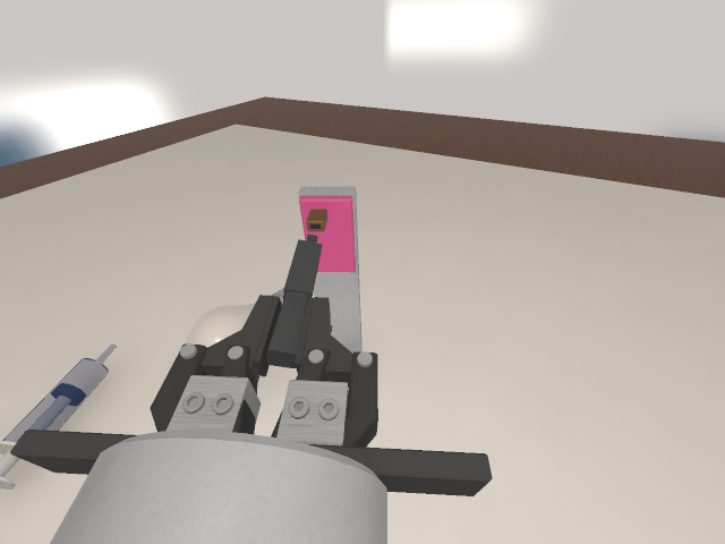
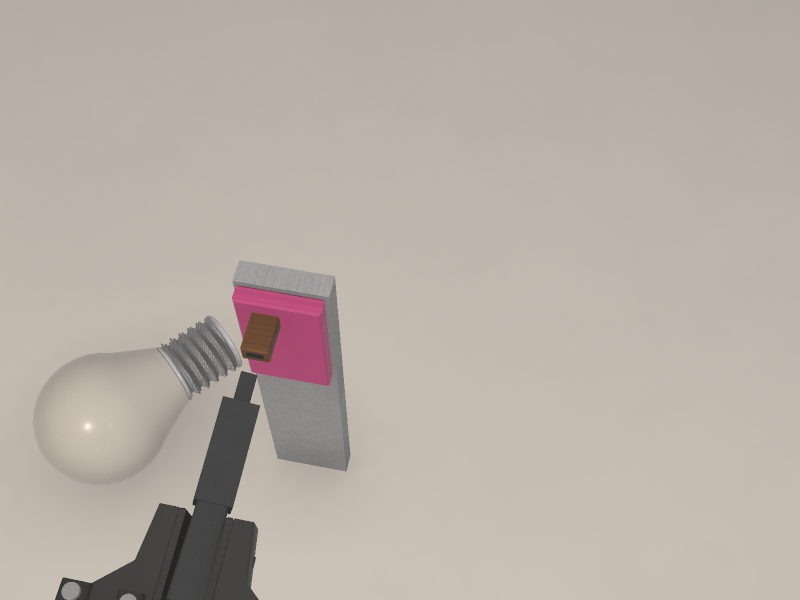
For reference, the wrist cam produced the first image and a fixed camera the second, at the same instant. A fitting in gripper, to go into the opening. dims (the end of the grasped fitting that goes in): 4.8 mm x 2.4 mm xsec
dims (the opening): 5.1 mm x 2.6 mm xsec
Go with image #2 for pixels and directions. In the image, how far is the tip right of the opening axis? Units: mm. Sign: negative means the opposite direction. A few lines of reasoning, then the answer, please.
Tip at (249, 374), opening at (254, 356)
Gap along the axis ≈ 4.7 mm
Pushed straight in, it lands at (253, 359)
Its miss has a component of 0.3 px left
Scale that way ≈ 3.47 px/mm
Offset = 0.3 / 3.47 = 0.1 mm
=> -0.1
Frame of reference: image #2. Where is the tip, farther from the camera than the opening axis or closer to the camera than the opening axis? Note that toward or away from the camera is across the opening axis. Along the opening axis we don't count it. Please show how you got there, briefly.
Image #2: tip at (249, 374), opening at (254, 356)
Image #1: tip at (312, 236), opening at (315, 226)
Let g be the gap along the axis, d the offset away from image #2's camera, and s the offset to the right in image #2
s ≈ -0.1 mm
In image #2 it looks 5.4 mm out along the axis: 0.9 g + 0.43 d = 5.4
In image #1 it looks 4.8 mm out along the axis: 0.53 g + 0.84 d - 0.1 s = 4.8
Solving: g = 4.7 mm, d = 2.7 mm
=> farther
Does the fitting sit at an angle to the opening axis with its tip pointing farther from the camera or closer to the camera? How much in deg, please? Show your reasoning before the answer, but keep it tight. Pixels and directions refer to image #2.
If it were straight, the fitting would be seen about 66° from end-on
It's seen about 72° from end-on
Its back end leans 72 - 66 = 6° farther from the camera, so its tip points closer to the camera
=> closer, 6 degrees
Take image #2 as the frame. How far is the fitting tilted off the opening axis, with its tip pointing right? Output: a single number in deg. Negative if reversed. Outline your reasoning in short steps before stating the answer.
Tip at (249, 374)
50 mm back along its center line: (201, 546)
If it were straight, that would be at (197, 540)
The difference has a component of 5.0 px right
At about 3.8 px/mm, that's 5.0 / 3.8 = 1.3 mm
Its back end leans asin(1.3 / 50) = 1° that way, so its tip points left
=> -1
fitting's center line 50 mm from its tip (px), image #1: (291, 322)
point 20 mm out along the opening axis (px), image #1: (307, 250)
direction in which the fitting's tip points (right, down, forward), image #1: [0.05, -0.70, 0.71]
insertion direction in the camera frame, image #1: [0.05, -0.62, 0.78]
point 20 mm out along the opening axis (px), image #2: (235, 418)
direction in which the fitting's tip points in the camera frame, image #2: [0.19, -0.89, 0.41]
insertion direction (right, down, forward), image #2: [0.19, -0.84, 0.51]
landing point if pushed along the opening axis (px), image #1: (314, 231)
